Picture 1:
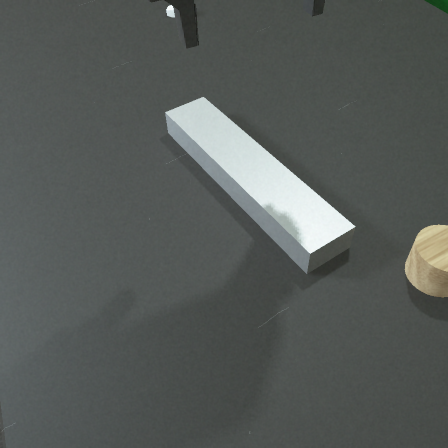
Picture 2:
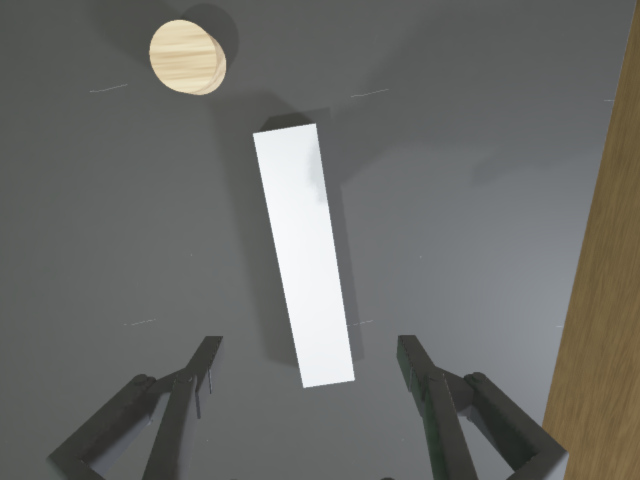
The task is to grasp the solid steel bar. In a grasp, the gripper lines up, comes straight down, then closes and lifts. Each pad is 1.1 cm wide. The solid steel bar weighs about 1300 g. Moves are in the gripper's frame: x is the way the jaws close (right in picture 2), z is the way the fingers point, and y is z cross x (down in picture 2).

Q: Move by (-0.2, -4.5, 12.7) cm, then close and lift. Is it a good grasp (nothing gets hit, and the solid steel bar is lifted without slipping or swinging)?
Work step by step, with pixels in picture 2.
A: Open fingertips: (255, 188) and (360, 188)
Their height above the table: 0.7 cm
Way in: clear.
The fingers overlap it by 1.6 cm from their tips.
Width at the pads: 4.0 cm
Once gripped, the pads press on it about 5° from head-on.
Weight: about 1300 g
Center of mass: (309, 263), 5.5 cm horizontally from the middle of where it's gripped
That's more twist than the pads can resist.
Answer: No
